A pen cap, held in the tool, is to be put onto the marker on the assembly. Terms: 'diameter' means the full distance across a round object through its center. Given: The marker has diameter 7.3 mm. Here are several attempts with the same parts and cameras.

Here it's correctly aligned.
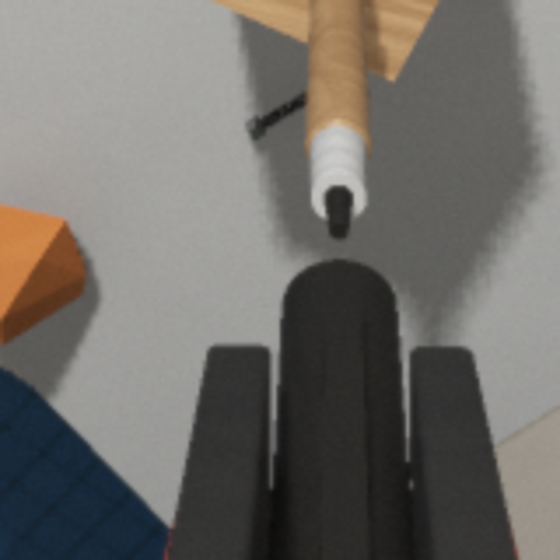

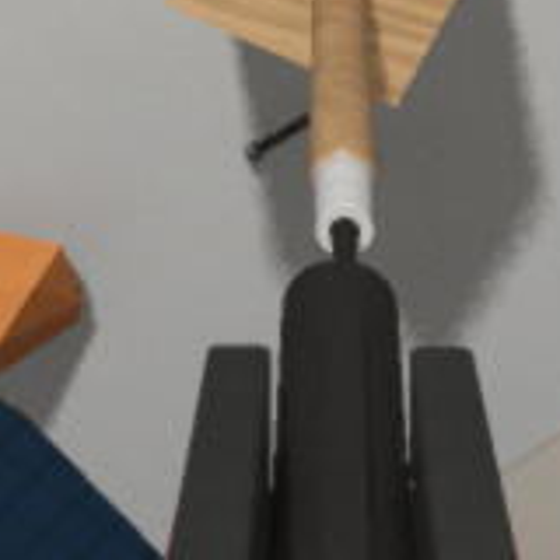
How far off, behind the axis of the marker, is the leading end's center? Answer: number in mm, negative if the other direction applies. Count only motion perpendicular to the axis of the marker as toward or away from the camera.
-1

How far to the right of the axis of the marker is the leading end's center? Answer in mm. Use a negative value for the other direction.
-1

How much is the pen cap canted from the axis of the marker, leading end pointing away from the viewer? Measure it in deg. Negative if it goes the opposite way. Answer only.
-1

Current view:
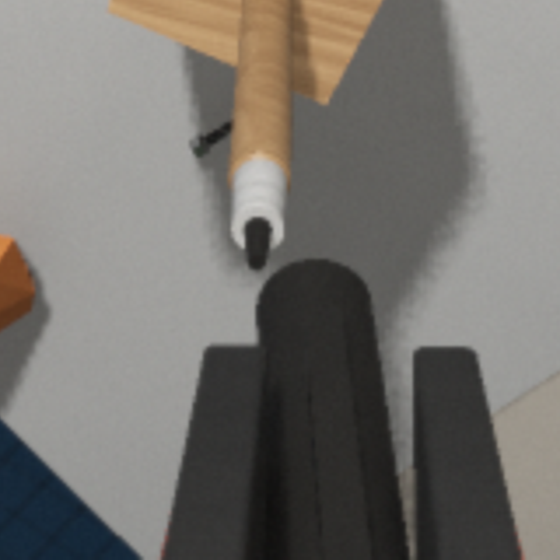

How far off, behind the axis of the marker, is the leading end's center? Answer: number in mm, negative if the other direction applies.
-9

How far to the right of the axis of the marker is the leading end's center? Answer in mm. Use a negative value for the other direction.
6

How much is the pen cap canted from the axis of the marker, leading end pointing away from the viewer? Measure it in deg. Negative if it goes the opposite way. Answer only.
0

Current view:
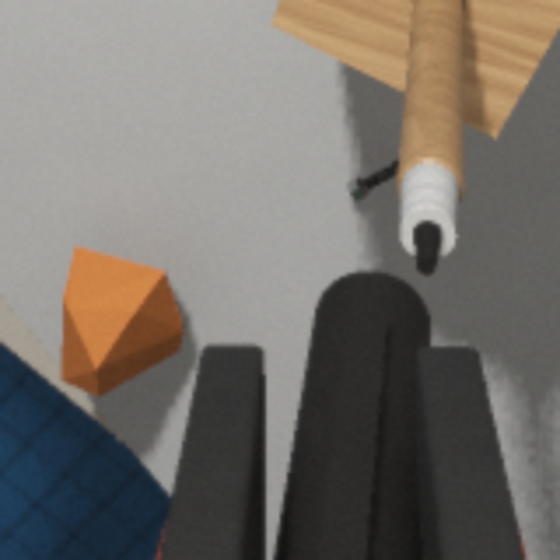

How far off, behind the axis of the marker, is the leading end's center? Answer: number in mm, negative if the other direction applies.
0

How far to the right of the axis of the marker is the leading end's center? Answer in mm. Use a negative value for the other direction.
-5

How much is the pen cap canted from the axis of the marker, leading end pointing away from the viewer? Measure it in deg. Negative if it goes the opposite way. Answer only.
0

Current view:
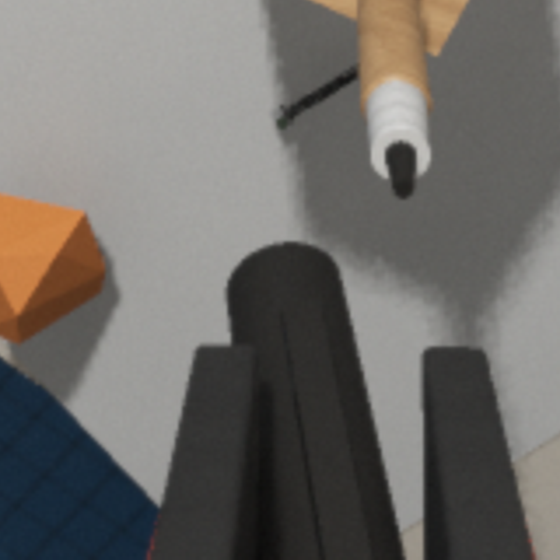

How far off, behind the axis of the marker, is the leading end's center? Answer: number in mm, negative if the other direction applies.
9

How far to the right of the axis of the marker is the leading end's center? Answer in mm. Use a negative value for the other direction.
-13

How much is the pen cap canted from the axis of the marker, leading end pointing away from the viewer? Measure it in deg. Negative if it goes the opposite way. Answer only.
-8
